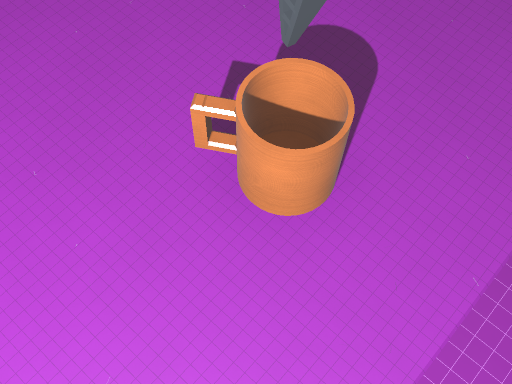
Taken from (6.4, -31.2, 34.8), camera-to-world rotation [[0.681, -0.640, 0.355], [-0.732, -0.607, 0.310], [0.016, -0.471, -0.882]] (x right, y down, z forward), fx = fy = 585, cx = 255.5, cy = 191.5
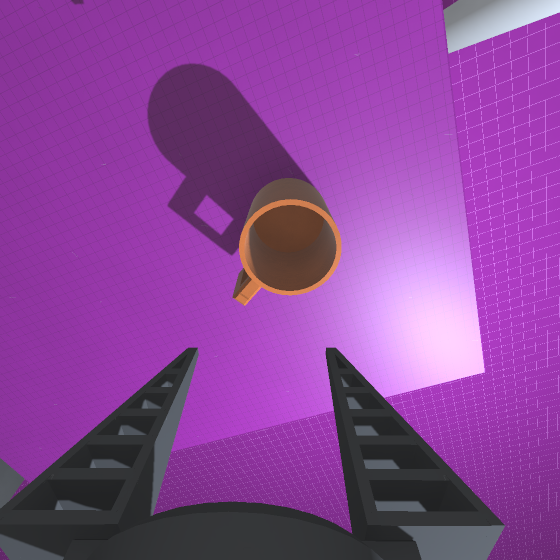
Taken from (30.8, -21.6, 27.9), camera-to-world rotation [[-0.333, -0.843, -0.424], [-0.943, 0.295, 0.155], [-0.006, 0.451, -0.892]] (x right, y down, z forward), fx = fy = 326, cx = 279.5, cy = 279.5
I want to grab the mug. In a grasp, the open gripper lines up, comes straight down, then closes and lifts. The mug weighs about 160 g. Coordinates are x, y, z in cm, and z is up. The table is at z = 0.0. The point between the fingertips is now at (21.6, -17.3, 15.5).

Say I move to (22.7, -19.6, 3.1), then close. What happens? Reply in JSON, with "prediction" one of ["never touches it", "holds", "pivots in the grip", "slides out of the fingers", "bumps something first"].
{"prediction": "bumps something first"}
